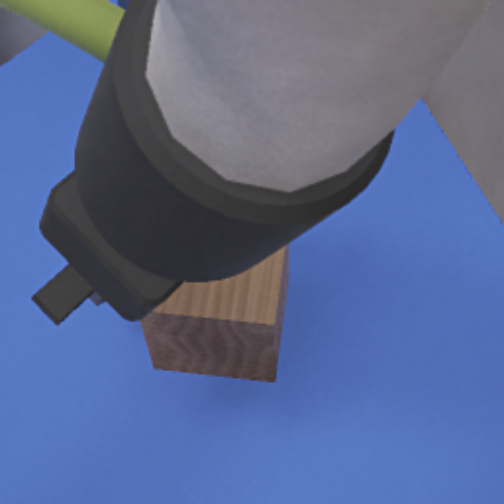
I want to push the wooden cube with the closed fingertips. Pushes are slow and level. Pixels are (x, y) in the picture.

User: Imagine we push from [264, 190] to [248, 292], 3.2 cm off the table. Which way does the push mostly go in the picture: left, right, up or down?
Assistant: down

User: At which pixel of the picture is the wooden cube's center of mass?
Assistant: [220, 291]

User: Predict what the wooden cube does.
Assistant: It slides, and turns clockwise by about 50° (seen from above).
